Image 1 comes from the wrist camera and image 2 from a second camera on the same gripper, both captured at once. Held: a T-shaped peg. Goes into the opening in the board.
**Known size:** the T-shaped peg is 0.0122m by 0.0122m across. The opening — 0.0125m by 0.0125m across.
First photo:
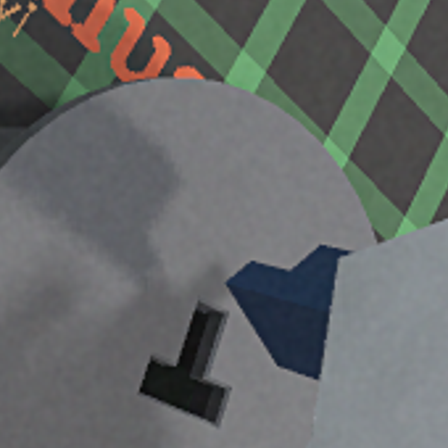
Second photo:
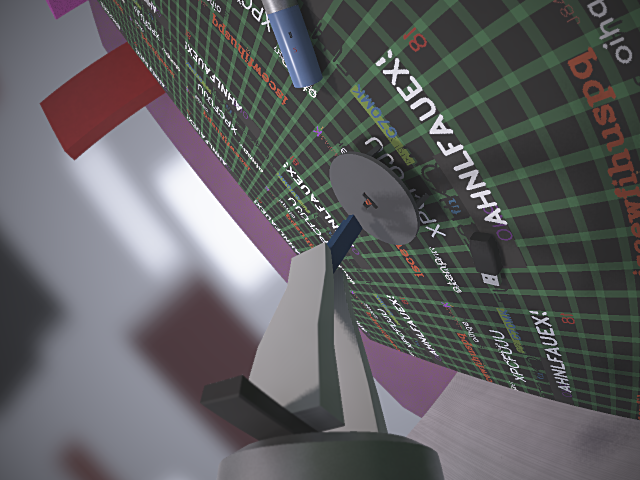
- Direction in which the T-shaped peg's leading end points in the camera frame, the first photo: [-0.60, -0.09, 0.80]
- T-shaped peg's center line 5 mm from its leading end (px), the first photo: [313, 297]
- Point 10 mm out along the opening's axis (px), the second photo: [357, 212]
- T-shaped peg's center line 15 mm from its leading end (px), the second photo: [340, 238]
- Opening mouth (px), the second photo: [367, 203]
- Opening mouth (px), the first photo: [196, 357]
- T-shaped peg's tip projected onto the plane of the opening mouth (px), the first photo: [211, 284]
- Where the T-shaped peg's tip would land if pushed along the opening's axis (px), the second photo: [364, 209]

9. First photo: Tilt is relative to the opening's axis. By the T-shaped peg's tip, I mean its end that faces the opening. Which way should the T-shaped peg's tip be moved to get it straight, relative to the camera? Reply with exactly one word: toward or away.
toward

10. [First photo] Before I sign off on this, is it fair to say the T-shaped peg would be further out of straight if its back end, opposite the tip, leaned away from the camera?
No
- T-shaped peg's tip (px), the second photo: [351, 221]

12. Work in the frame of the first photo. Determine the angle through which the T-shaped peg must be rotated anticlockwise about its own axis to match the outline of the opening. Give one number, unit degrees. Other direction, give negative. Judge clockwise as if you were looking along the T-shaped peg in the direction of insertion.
+30

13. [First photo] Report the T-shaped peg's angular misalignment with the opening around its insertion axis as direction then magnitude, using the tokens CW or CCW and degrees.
CW 30
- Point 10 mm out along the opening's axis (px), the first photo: [254, 364]

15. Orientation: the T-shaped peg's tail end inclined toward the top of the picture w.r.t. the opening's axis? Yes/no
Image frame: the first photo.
No

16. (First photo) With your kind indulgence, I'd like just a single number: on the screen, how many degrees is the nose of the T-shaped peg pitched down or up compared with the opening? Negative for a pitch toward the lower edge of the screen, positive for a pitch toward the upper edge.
+6°
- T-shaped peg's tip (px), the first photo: [290, 291]

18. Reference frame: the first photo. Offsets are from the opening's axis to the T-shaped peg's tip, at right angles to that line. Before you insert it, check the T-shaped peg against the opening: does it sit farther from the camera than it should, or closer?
Farther

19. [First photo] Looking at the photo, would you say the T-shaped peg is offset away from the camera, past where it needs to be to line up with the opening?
Yes

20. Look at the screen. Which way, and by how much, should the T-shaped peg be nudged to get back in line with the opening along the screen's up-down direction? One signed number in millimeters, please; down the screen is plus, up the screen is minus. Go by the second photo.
-1.5 mm

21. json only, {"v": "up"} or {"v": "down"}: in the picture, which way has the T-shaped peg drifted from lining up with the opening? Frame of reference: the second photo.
{"v": "down"}

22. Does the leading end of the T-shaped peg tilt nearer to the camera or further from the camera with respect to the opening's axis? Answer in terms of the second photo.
Further

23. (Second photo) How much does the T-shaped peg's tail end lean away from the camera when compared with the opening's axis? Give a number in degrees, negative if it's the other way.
-9

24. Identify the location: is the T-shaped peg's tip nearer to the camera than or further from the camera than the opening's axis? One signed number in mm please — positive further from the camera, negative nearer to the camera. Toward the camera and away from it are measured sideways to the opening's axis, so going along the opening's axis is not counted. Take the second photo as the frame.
+8.6
